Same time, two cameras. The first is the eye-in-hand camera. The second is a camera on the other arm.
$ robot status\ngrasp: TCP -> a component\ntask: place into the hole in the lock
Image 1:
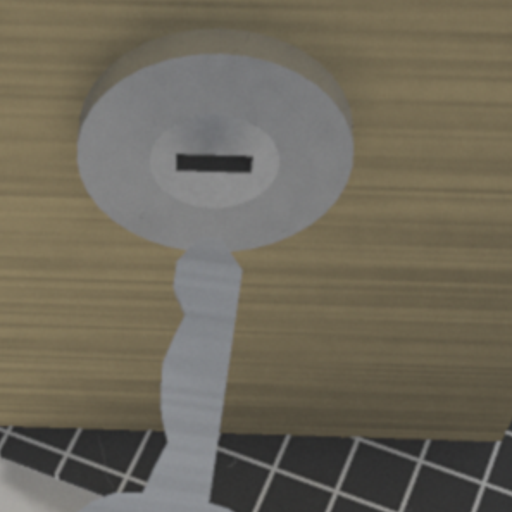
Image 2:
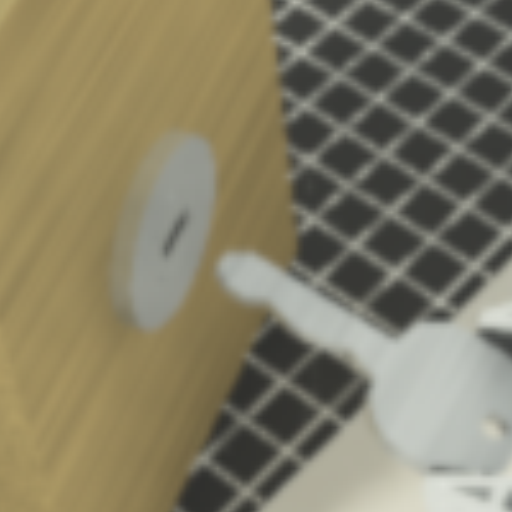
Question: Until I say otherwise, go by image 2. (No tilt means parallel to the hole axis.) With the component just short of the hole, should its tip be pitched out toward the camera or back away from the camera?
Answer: Back away from the camera
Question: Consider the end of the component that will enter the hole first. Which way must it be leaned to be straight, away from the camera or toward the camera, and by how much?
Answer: Away from the camera, 14°
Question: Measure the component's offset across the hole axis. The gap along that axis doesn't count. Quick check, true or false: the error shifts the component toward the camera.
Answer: False
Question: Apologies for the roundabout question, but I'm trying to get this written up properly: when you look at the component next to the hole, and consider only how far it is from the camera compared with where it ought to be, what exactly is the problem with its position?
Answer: It's too far from the camera
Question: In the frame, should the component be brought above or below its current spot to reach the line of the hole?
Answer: Above
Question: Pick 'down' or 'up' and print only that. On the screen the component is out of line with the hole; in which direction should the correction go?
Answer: up
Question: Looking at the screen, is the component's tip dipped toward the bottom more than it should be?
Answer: No
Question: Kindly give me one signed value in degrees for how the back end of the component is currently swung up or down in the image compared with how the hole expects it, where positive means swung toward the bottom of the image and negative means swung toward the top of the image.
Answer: +17°
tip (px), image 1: [210, 240]
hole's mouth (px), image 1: [214, 163]
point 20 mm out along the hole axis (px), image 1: [210, 323]
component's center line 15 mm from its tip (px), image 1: [190, 380]
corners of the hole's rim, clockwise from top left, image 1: [176, 153], [253, 155], [251, 173], [175, 170]
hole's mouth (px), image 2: [175, 233]
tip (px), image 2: [220, 263]
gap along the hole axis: 6.5 mm
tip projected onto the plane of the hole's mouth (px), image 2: [178, 252]
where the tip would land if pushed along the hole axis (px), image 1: [211, 192]
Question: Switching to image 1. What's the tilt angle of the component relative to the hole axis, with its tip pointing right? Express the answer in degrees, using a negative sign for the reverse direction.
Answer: 7
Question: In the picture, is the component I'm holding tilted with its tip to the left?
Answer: No
